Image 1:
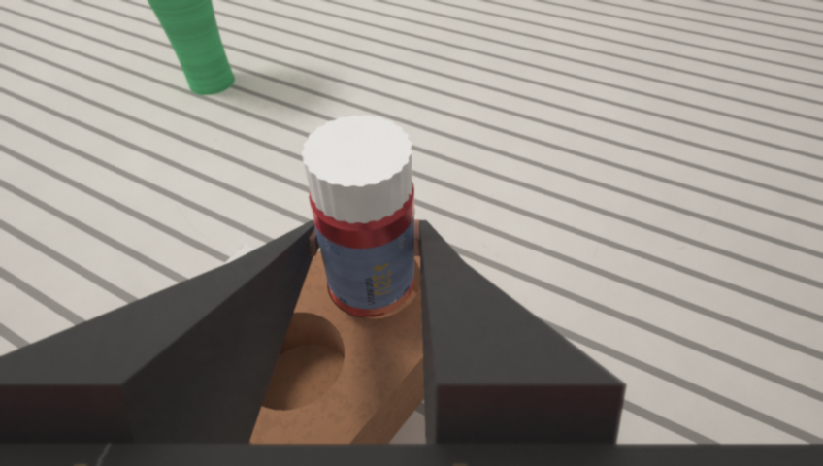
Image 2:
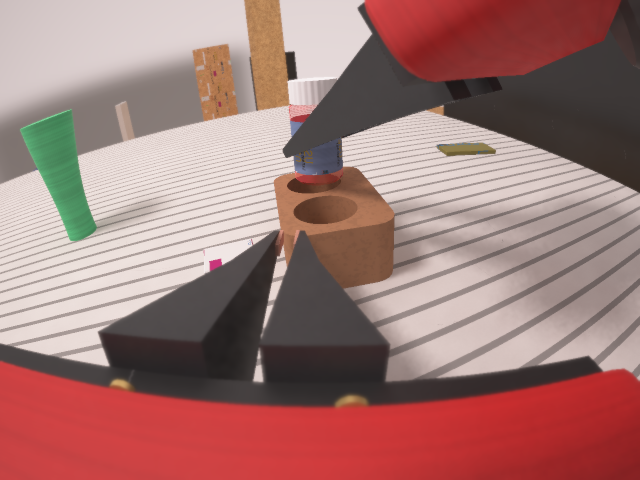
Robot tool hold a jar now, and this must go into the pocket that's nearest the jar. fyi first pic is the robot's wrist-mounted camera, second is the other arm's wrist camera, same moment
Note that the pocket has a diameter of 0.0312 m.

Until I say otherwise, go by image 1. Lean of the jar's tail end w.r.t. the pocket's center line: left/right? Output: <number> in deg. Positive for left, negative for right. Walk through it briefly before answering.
Lower end at (371, 283)
50 mm back along its center line: (359, 165)
If it were straight, that would be at (353, 165)
The difference has a component of 5.4 px right
At about 4.16 px/mm, that's 5.4 / 4.16 = 1.3 mm
Its tail end leans asin(1.3 / 50) = 1° that way, so its lower end points left
=> -1

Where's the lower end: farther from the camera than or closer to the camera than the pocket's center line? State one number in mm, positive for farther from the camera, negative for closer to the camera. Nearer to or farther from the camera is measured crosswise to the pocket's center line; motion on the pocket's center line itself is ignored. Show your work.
Image 1: lower end at (371, 283), pocket at (373, 277)
Image 2: lower end at (319, 178), pocket at (313, 182)
Let g be the gap along the axis, d the offset away from image 1's camera, and s the offset to the right in image 1
s ≈ -0.9 mm
In image 1 it looks -1.7 mm out along the axis: 0.58 g + 0.81 d = -1.7
In image 2 it looks 2.2 mm out along the axis: 0.93 g + 0.21 d + 0.3 s = 2.2
Solving: g = 3.7 mm, d = -4.8 mm
=> -4.8
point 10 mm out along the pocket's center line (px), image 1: (371, 259)
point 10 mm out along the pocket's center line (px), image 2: (312, 166)
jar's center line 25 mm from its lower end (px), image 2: (316, 134)
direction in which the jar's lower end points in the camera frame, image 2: [0.07, 0.87, 0.49]
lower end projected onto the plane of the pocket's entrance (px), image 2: (320, 184)
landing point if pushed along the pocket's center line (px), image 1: (372, 290)
